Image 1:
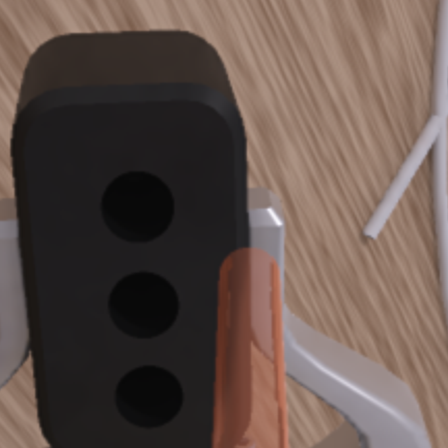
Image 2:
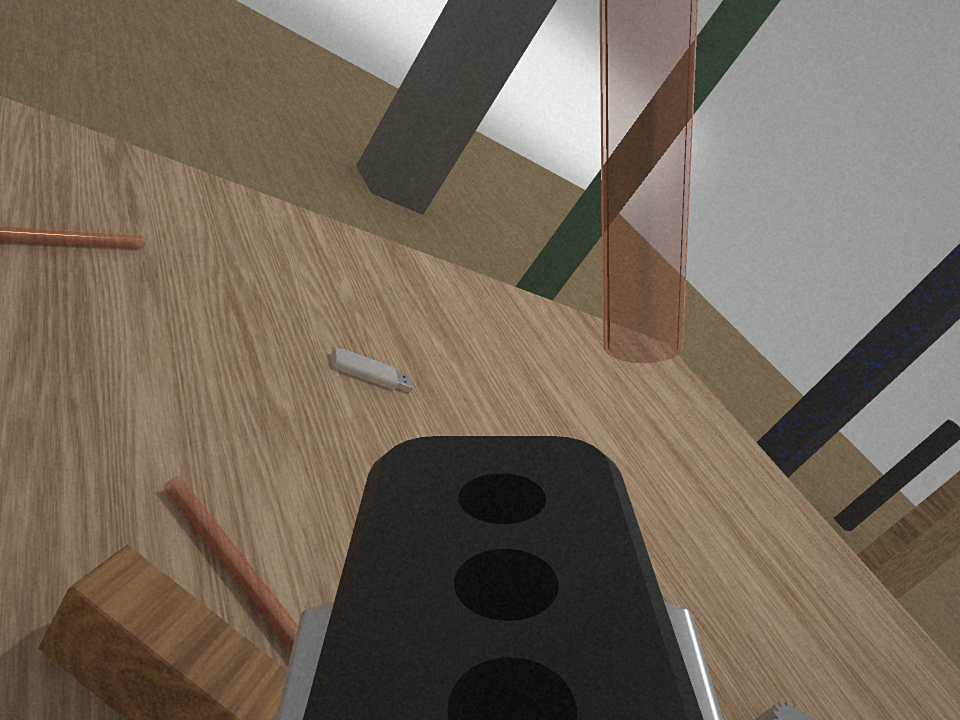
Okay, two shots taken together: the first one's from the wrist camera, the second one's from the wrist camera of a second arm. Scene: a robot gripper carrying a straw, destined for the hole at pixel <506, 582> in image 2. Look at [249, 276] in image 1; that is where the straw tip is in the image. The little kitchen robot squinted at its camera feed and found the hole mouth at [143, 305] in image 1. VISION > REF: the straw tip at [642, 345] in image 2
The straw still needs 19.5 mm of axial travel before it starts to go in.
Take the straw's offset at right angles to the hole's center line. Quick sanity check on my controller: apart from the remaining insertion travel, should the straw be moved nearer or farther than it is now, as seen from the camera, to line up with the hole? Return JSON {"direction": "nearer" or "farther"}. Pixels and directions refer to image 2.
{"direction": "nearer"}
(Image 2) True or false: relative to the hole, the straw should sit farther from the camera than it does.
False
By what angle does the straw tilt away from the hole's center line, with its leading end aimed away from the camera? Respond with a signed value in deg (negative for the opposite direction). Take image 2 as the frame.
+3
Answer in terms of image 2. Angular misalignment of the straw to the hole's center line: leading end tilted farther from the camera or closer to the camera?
Farther
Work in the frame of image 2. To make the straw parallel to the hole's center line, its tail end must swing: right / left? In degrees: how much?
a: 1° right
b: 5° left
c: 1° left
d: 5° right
d
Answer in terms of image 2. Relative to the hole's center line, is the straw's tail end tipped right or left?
Left
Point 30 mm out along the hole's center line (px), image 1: [149, 395]
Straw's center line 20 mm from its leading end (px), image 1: [250, 345]
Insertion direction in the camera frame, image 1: [-0.09, -0.51, 0.86]
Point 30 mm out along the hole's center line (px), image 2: [511, 269]
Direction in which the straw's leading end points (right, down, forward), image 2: [0.09, 0.89, 0.44]
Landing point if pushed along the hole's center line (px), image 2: [625, 514]
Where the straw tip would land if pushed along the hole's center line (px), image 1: [237, 226]
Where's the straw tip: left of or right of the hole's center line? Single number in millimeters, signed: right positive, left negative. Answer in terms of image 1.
+14
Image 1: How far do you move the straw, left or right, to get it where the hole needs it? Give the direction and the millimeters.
14 mm left
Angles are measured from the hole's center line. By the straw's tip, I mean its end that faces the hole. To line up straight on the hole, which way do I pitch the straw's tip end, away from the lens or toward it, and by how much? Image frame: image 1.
Away from the lens, 2°
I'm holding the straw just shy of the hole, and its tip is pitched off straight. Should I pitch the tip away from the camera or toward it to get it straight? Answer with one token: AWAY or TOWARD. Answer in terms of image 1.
AWAY
